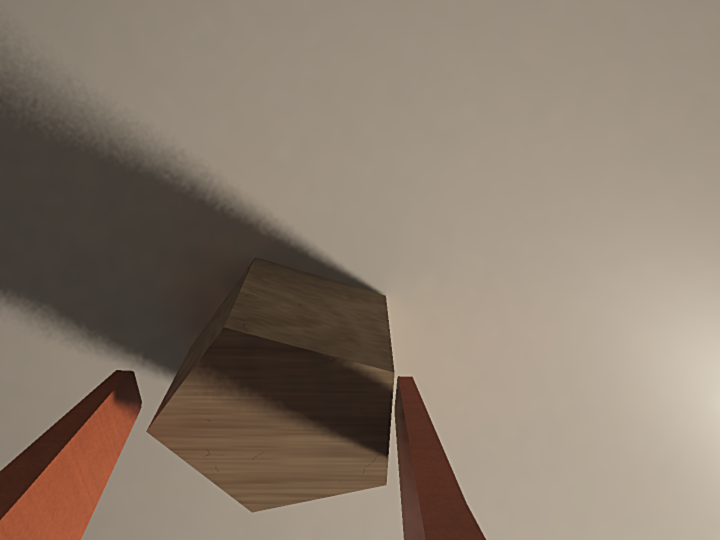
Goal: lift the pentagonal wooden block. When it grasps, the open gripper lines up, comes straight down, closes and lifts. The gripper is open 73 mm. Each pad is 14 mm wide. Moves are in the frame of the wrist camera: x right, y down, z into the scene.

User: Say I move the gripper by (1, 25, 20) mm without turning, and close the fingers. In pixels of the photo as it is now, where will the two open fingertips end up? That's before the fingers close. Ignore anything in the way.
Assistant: (171, 446) and (393, 450)

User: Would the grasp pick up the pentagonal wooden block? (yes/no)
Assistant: no

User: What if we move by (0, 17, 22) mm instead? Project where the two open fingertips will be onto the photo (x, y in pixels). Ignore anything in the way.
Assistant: (170, 421) and (390, 425)
